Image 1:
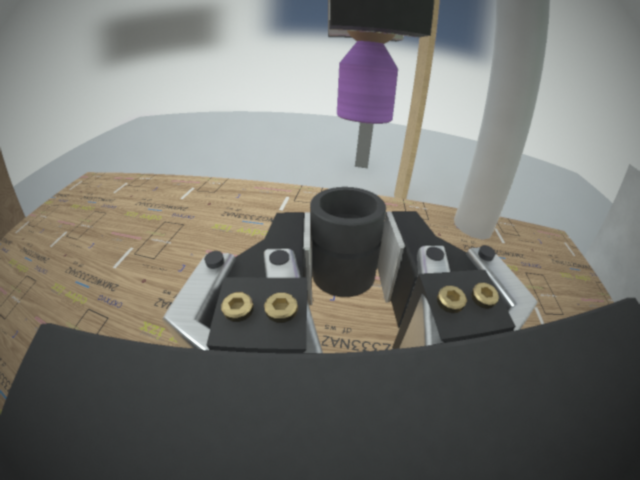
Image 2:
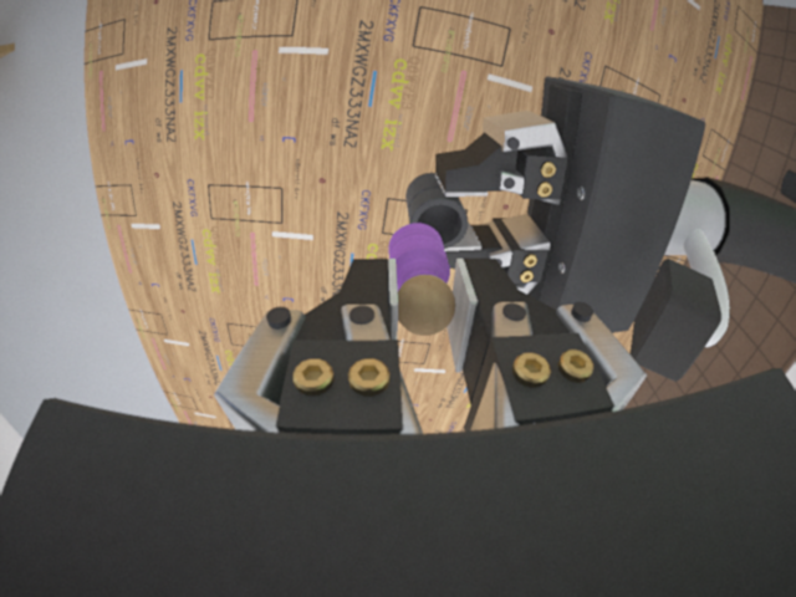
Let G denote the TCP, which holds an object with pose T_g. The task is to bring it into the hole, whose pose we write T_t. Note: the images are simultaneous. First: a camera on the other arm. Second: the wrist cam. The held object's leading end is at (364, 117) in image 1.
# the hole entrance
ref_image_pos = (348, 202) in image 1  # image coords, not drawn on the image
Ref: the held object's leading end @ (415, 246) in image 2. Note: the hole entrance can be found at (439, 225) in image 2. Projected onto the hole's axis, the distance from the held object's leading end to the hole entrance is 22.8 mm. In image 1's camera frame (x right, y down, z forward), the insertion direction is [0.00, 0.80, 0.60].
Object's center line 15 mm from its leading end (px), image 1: (368, 67)
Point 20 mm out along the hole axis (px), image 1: (351, 136)
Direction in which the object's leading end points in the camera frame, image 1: [-0.03, 0.80, 0.60]
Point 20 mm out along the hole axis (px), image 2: (448, 254)
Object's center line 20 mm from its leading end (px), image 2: (421, 284)
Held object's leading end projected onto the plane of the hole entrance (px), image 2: (410, 214)
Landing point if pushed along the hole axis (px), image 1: (360, 186)

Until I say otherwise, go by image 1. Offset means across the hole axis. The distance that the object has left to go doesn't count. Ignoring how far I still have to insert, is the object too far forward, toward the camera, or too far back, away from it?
It's too far back.

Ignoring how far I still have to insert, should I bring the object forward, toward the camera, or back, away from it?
I should bring it forward.

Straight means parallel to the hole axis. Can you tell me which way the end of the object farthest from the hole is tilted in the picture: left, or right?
Right

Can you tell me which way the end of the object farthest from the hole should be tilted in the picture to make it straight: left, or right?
Left

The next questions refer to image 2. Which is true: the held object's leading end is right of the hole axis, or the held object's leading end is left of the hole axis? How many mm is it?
10 mm left

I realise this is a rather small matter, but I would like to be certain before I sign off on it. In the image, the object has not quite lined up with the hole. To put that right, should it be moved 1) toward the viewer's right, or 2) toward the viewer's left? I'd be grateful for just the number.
1

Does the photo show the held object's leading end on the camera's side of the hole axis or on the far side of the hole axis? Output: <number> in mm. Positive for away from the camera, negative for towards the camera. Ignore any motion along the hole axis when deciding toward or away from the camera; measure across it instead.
-7

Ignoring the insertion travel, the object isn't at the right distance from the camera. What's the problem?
It's too close to the camera.
